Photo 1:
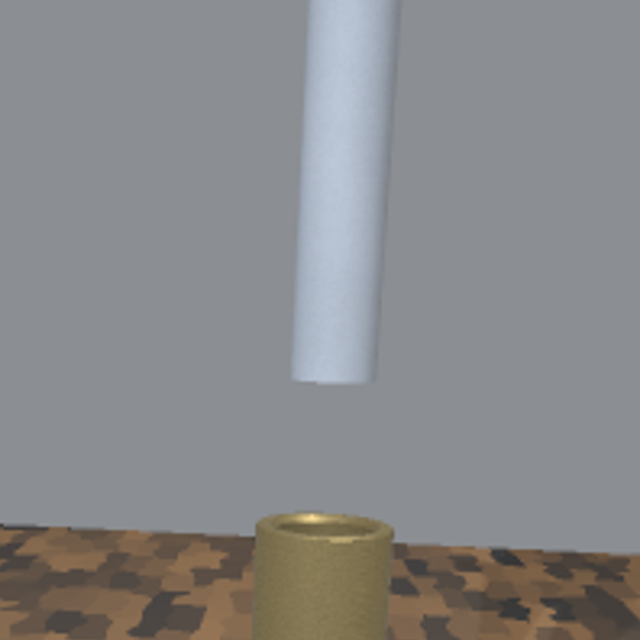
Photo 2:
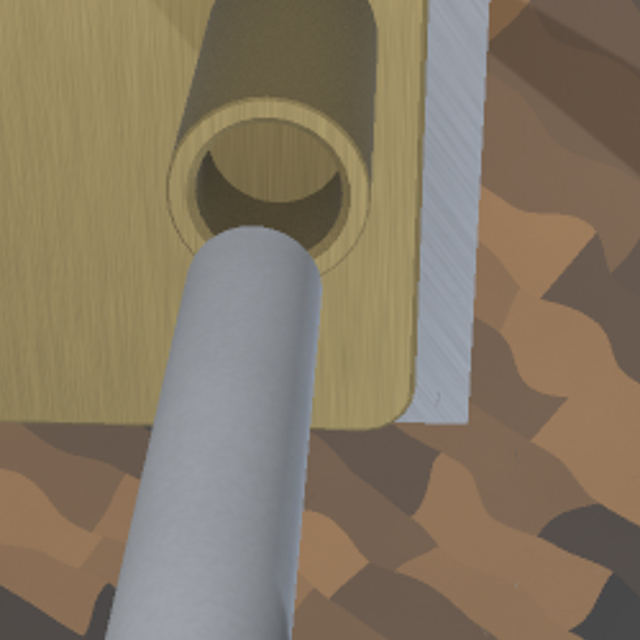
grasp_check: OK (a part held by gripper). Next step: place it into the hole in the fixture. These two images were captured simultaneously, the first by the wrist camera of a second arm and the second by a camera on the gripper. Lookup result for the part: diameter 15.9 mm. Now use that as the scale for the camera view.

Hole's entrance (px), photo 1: [324, 524]
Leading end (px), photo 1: [333, 379]
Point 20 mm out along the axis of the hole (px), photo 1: [330, 418]
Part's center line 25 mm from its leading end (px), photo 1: [341, 236]
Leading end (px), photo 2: [254, 289]
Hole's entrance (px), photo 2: [268, 196]
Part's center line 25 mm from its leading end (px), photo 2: [237, 393]
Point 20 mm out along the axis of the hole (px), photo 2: [257, 263]
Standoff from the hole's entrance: 0.027 m
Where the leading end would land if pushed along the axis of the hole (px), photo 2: [268, 196]
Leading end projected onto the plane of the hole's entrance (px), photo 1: [325, 524]
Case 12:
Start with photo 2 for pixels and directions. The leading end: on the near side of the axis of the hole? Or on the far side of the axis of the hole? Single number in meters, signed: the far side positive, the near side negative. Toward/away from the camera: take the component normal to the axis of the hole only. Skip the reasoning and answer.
0.000
